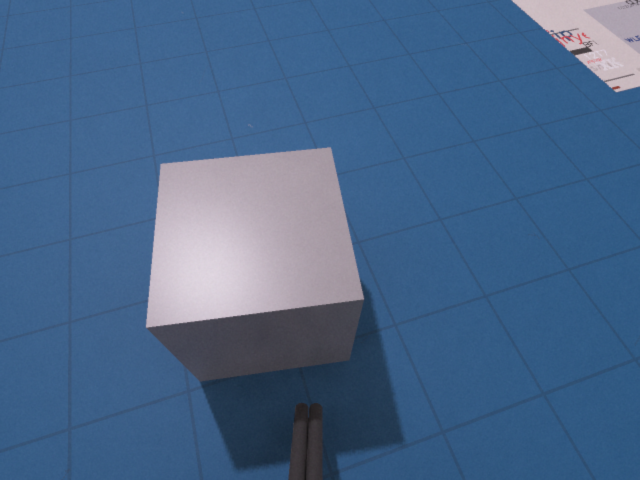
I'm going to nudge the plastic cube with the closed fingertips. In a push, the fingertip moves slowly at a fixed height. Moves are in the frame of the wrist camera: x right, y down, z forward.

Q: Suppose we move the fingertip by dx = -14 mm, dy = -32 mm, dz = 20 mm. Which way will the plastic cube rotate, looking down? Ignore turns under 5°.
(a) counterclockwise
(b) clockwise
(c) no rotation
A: c

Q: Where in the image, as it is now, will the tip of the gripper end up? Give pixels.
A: [275, 318]

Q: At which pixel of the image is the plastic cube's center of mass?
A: [262, 269]

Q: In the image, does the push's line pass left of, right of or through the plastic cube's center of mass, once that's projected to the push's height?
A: Through it
